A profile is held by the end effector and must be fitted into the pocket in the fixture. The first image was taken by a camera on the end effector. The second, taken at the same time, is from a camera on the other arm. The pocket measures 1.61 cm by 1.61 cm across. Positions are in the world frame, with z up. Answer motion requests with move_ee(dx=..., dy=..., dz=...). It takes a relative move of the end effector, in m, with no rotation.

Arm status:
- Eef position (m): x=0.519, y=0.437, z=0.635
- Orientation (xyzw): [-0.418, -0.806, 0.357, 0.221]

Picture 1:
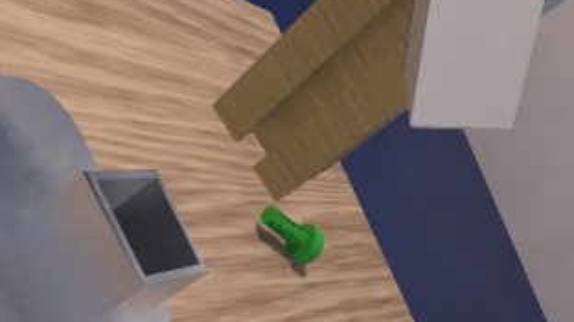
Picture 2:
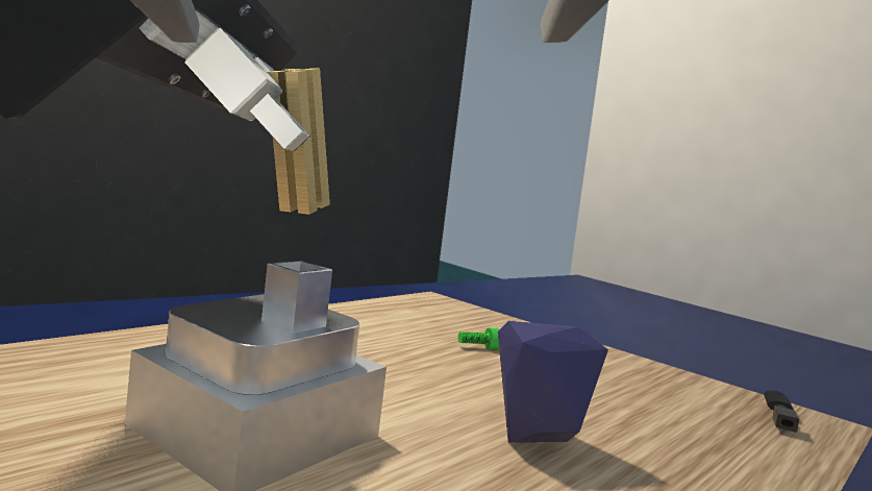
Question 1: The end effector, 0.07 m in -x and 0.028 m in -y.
move_ee(dx=-0.070, dy=-0.028, dz=0.000)
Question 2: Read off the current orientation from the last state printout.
[-0.418, -0.806, 0.357, 0.221]
